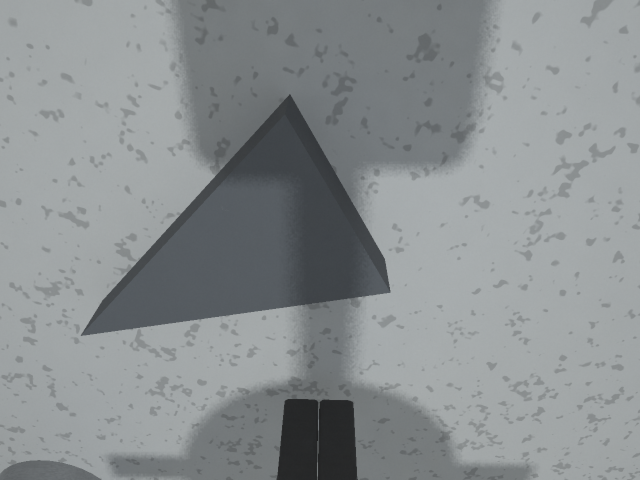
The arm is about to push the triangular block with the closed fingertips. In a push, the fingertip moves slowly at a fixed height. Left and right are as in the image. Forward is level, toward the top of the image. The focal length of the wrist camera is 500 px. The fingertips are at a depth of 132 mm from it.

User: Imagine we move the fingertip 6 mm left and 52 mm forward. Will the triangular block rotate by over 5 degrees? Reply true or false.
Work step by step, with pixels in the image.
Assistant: The push goes from [318, 412] to [291, 245].
In the image, it goes mostly up.
The center of mass is at [249, 241]. Projected to the push's height, it's at [248, 247].
The push's line passes right of the center of mass.
Pushing up, right of the center of mass, turns it counterclockwise.
Answer: true

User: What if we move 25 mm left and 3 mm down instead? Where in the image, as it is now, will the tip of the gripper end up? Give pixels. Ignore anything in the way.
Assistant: [226, 401]

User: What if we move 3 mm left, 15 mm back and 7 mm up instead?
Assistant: [305, 469]

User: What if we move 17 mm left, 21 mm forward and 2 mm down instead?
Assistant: [248, 347]
